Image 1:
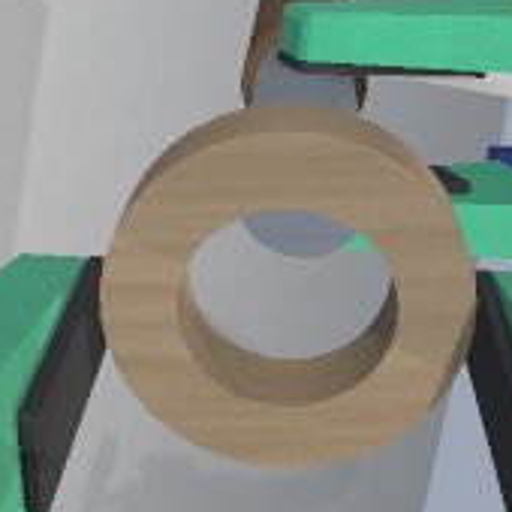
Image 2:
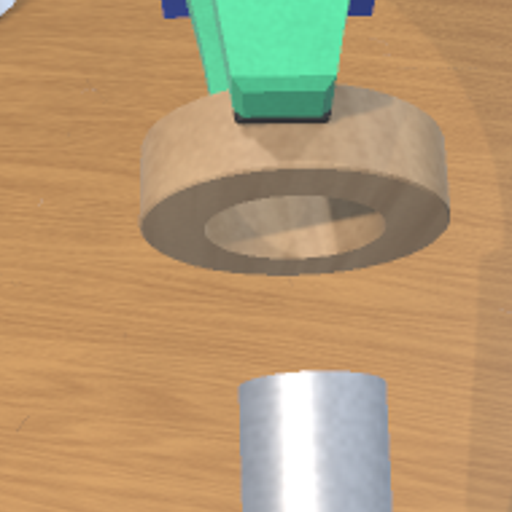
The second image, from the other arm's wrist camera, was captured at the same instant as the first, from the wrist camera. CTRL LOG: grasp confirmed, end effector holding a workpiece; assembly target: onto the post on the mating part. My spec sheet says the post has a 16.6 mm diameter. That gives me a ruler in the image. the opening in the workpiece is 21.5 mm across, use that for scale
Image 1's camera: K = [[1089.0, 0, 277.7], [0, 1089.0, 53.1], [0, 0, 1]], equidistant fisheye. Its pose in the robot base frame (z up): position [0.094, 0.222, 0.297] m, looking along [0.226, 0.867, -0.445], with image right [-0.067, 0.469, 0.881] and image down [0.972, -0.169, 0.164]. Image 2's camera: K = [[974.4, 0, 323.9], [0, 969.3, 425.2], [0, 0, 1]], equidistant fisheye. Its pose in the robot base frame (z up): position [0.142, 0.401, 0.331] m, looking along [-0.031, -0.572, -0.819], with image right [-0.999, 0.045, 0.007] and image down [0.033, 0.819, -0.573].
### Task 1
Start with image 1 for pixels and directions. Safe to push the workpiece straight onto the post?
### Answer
Yes. It's lined up and straight, so push it straight on.
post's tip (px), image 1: (303, 195)
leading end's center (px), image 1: (289, 270)
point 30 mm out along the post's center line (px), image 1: (302, 305)
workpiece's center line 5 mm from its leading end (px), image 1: (288, 290)
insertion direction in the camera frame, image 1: [0.02, -0.23, 0.97]
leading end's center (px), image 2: (295, 229)
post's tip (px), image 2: (312, 385)
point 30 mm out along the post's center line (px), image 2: (303, 142)
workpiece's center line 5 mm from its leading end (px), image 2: (294, 191)
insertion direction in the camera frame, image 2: [0.04, 0.99, -0.14]
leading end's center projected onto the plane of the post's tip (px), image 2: (300, 388)
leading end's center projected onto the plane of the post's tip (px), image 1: (292, 205)

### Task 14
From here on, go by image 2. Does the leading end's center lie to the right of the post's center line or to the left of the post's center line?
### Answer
left

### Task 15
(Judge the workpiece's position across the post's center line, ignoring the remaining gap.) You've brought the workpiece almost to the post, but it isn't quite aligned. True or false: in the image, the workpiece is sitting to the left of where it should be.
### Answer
True

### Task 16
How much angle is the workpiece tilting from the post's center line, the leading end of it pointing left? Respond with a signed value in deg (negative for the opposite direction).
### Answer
0
